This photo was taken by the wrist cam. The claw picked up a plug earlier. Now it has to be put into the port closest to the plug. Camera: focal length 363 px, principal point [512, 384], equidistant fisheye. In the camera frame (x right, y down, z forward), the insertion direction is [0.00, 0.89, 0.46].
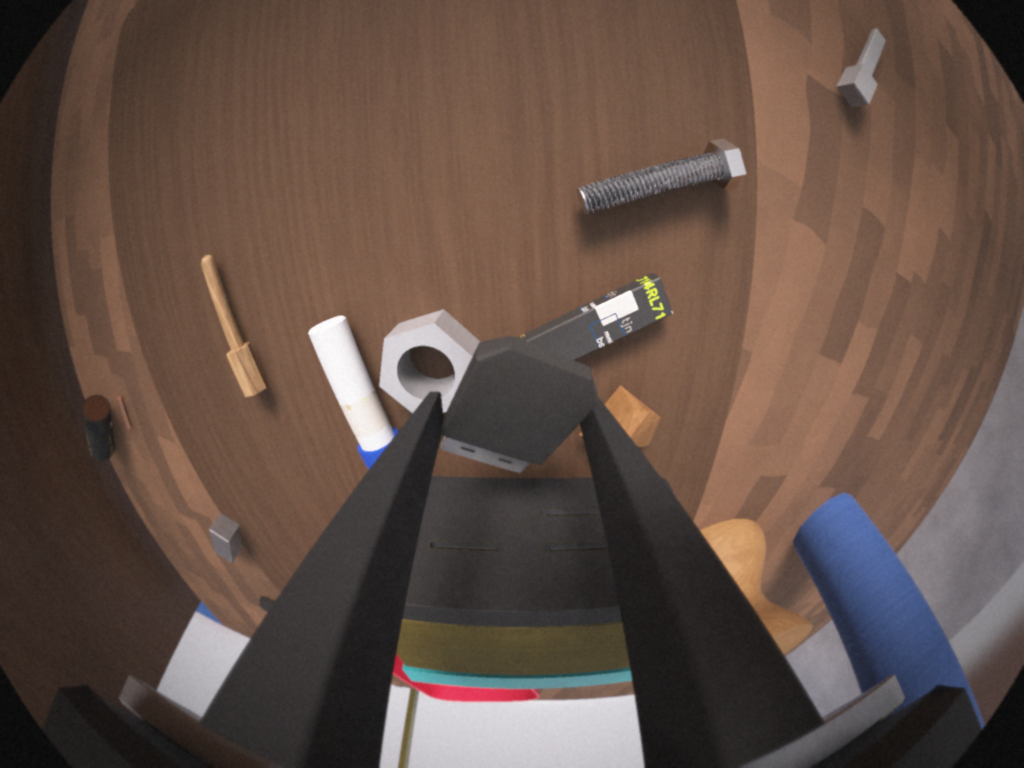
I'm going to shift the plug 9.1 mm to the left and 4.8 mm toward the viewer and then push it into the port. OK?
Not yet. Tilt the plug's tail end 21° to the left and 22° away from the viewer, pivoting on its tip. Then make that move, and slide it straight in.
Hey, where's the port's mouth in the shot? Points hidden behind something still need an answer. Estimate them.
[466, 546]
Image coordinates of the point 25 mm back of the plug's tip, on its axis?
[511, 416]
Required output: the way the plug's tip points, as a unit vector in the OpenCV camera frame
[-0.40, 0.64, 0.66]
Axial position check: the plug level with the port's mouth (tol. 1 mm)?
no
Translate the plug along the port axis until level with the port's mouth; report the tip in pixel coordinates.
[487, 535]
